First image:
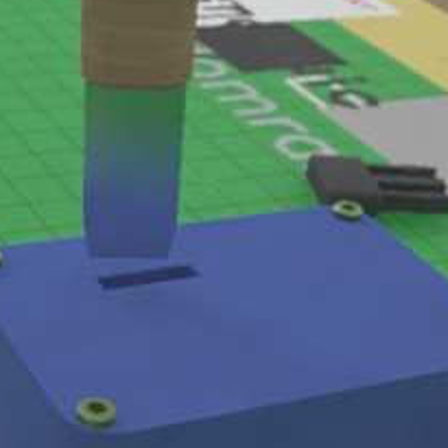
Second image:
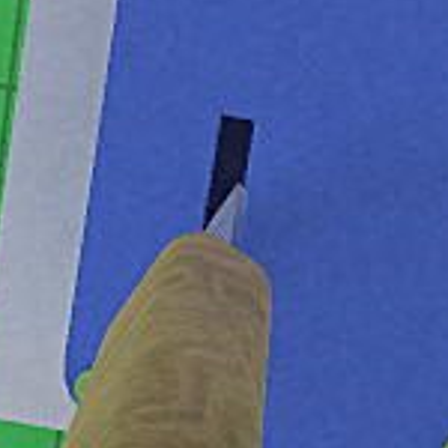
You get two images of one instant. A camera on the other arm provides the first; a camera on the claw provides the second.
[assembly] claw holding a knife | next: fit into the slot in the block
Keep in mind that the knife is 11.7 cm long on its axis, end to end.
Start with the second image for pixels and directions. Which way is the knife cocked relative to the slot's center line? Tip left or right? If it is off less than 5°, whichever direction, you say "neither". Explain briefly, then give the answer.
Tip at [207, 230]
50 mm back along its center line: [178, 355]
If it were straight, that would be at [195, 318]
The difference has a component of 15.2 px left
At about 9.58 px/mm, that's 15.2 / 9.58 = 1.6 mm
Its back end leans asin(1.6 / 50) = 2° that way, so its tip points right
Answer: neither
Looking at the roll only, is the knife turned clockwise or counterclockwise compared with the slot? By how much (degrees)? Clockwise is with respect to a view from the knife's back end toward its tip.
Clockwise, 25°
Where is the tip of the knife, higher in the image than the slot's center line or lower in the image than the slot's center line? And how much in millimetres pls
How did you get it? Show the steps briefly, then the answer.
Tip at [207, 230], slot at [225, 195]
Gap along the axis ≈ 4.1 mm
Pushed straight in, it lands at [208, 224]
Its miss has a component of 30.1 px down in the image
Scale that way ≈ 7.12 px/mm
Offset = 30.1 / 7.12 = 4.2 mm
Answer: Lower, 4.2 mm
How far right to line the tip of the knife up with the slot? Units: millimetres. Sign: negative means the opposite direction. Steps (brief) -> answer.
Tip at [207, 230], slot at [225, 195]
Gap along the axis ≈ 4.1 mm
Pushed straight in, it lands at [208, 224]
Its miss has a component of 16.2 px left
Scale that way ≈ 7.21 px/mm
Offset = 16.2 / 7.21 = 2.2 mm
Answer: +2.2
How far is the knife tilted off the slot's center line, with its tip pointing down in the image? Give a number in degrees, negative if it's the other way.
-5
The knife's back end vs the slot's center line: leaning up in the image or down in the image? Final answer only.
Down
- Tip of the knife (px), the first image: [128, 257]
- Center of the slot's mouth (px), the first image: [149, 276]
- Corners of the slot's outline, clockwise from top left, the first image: [95, 277], [190, 263], [201, 275], [105, 288]
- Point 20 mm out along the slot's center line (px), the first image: [163, 185]
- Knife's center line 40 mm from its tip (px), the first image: [136, 62]
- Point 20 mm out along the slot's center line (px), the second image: [223, 220]
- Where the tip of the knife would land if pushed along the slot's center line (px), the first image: [125, 274]
